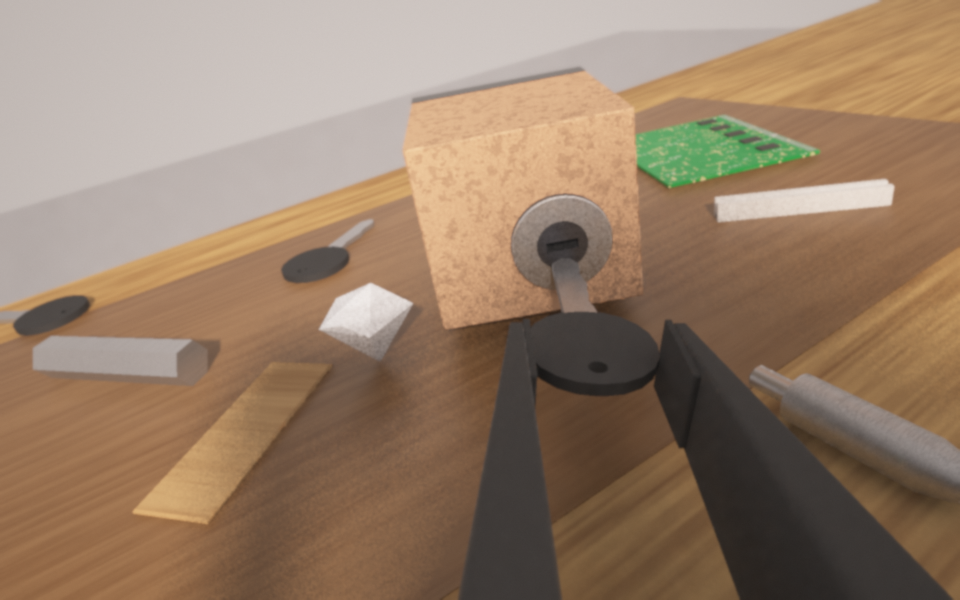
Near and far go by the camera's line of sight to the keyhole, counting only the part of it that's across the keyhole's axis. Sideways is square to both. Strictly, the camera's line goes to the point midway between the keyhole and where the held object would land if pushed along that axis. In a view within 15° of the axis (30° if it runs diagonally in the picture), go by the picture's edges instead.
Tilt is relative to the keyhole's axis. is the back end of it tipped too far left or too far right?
left

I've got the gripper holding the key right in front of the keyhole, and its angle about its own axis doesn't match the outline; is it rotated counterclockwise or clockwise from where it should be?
It's rotated 10° clockwise from where it should be.

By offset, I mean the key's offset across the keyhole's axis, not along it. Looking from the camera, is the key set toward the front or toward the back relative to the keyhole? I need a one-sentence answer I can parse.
It is set toward the back.

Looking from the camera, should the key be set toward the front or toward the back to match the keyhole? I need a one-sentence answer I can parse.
It should be set toward the front.

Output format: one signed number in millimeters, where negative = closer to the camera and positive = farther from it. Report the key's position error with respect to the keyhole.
5
